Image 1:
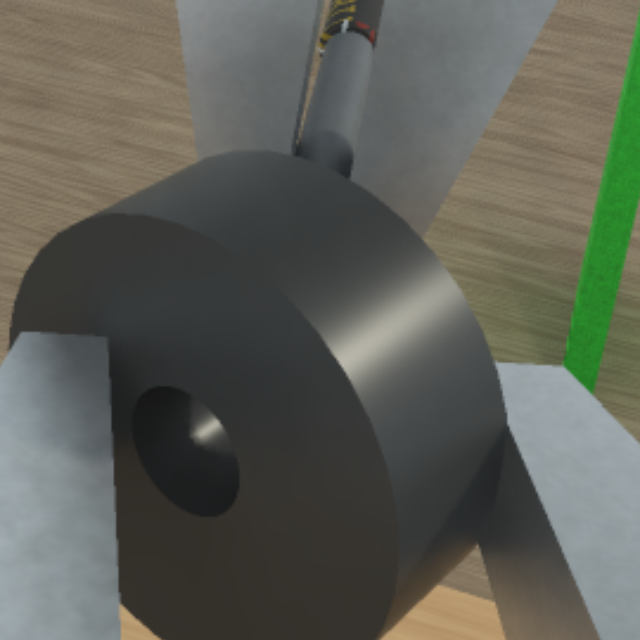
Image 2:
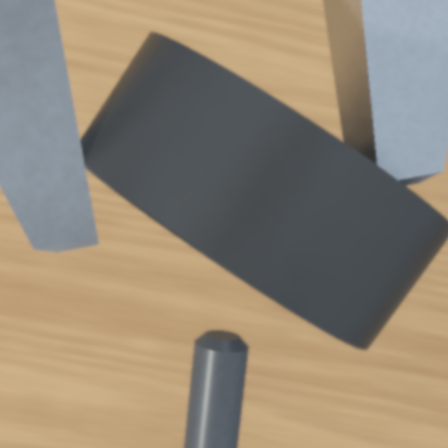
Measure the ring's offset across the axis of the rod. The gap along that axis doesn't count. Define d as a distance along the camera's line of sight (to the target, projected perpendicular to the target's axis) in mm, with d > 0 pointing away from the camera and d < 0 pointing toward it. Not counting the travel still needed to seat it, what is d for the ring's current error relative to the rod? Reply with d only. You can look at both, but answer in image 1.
-3

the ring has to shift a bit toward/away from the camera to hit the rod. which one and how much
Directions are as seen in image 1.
away, 3 mm

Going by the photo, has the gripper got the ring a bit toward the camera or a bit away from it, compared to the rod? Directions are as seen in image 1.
A bit toward the camera, 3 mm.

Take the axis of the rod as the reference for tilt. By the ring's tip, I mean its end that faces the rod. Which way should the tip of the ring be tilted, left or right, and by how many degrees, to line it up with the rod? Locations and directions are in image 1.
Left, 29 degrees

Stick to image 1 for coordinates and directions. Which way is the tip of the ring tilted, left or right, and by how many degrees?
Right, 29 degrees

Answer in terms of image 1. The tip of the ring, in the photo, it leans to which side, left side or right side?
right

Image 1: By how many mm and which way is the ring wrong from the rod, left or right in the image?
2 mm right
